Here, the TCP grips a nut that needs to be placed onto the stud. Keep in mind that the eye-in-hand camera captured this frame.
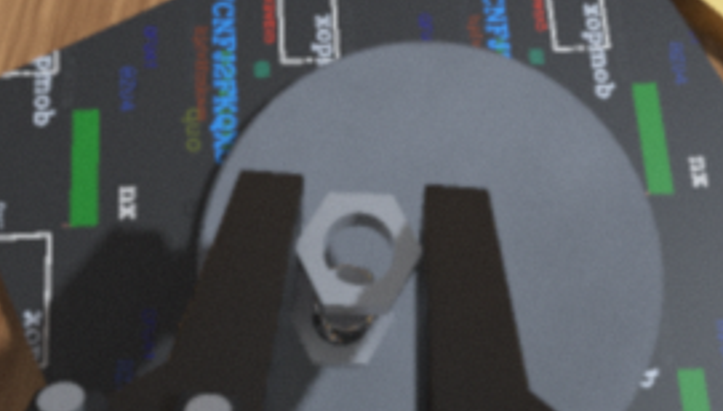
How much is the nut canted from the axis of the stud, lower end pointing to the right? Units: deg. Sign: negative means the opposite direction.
2
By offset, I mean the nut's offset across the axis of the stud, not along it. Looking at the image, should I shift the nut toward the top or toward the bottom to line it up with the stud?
Shift it toward the bottom of the image.
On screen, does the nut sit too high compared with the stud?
Yes
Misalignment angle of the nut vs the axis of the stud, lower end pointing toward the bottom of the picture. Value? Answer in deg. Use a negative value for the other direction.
3
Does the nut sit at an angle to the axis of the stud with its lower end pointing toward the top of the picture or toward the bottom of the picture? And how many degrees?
down, 3°
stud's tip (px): (346, 297)
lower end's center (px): (358, 260)
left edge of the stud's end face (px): (314, 296)
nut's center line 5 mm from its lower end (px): (358, 253)
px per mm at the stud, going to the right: 6.6
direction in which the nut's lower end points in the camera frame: [-0.03, 0.39, 0.92]
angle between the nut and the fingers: 47°
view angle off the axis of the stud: 7°
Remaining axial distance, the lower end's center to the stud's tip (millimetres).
Hard to tell when looking along the axis: about 0 to 14 mm. A look from the side would settle it.
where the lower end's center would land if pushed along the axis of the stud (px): (357, 263)
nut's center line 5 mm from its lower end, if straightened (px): (359, 255)
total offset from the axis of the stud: 5.4 mm
